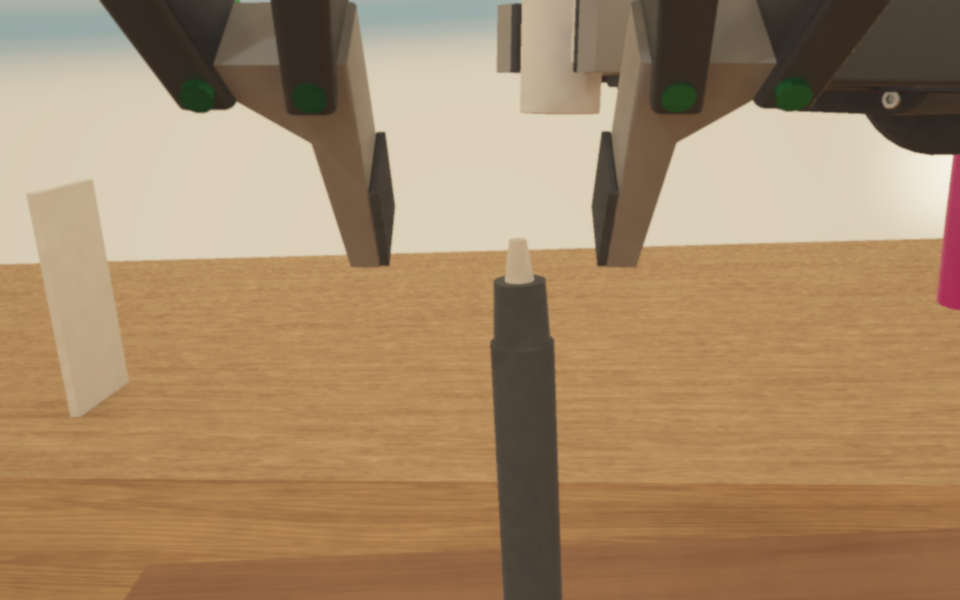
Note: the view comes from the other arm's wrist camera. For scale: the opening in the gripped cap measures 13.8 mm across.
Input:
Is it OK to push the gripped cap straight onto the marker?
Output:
No. Swing the gripped cap's tail end 4° to the left, pivoting on its lower end. Shift the gripped cap 9.9 mm to the left and 7.4 mm toward the viewer. Then guide it straight on.

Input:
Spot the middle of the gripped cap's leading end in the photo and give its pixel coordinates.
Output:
(559, 113)

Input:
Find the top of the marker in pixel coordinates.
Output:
(517, 239)

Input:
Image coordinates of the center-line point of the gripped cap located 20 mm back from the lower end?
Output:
(563, 14)

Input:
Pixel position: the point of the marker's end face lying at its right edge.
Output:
(526, 239)

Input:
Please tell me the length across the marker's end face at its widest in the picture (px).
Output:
18 px

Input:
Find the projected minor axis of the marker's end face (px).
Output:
4 px

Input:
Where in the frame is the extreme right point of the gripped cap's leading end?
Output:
(599, 113)

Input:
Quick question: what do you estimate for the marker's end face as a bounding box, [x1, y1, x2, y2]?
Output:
[508, 237, 526, 241]

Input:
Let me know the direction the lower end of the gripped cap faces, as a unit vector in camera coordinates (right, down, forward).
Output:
[-0.01, 0.97, 0.25]

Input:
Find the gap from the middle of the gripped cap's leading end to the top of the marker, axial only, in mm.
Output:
25.7 mm

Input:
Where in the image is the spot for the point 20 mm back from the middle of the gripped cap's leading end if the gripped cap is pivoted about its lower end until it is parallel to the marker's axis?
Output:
(557, 14)

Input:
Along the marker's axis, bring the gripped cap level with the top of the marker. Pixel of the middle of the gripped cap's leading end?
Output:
(563, 231)

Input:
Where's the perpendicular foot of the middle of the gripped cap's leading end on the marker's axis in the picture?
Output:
(512, 117)
